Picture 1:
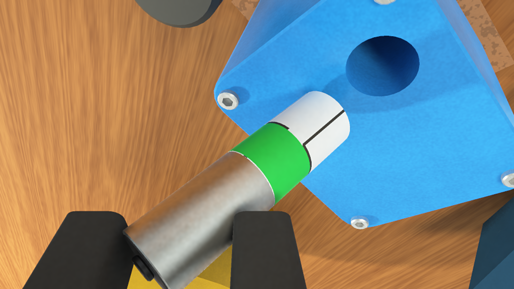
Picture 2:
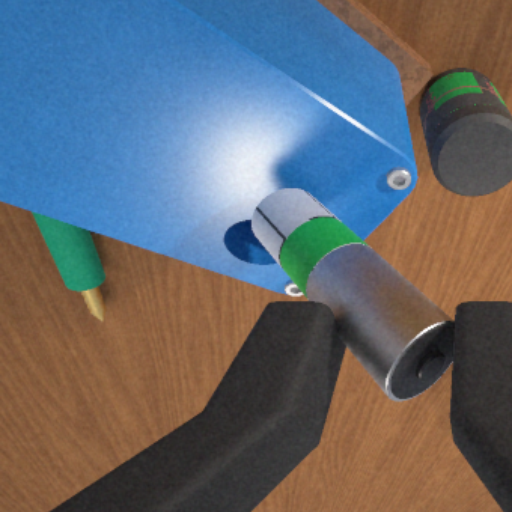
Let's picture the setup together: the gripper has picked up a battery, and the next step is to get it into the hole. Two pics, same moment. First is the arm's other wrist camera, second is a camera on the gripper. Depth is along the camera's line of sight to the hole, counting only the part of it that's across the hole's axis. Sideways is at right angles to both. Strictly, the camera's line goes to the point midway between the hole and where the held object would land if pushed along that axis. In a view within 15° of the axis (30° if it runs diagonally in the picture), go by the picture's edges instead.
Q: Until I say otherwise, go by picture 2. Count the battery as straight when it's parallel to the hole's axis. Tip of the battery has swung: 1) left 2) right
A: 1

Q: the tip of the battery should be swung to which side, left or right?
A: right

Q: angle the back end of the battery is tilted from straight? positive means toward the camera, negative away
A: +18°

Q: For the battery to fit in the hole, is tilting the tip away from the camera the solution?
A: No

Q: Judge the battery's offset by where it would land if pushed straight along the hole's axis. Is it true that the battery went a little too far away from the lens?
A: No

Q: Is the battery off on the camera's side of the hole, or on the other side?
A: the camera's side

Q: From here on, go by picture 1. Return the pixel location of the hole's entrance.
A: [381, 68]

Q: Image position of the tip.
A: [324, 117]

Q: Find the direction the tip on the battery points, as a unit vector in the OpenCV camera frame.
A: [0.70, -0.54, 0.47]

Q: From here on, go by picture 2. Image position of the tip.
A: [286, 217]

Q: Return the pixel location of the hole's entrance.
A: [260, 243]

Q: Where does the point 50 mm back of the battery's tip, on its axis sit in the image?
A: [427, 362]

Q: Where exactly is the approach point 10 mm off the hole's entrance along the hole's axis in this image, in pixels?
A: [252, 273]

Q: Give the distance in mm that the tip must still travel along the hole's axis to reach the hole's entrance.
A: 5.7 mm

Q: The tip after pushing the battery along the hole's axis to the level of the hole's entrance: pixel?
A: [289, 201]

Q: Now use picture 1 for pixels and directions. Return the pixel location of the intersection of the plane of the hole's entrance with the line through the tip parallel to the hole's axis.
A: [326, 102]
